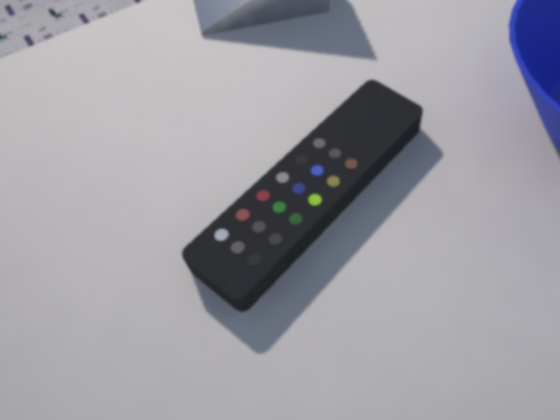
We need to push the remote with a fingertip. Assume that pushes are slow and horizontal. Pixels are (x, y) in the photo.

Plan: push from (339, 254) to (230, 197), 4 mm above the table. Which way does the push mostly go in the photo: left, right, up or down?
left

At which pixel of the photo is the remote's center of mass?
(313, 184)

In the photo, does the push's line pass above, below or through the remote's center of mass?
Below it

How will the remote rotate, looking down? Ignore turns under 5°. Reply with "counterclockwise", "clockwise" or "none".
clockwise
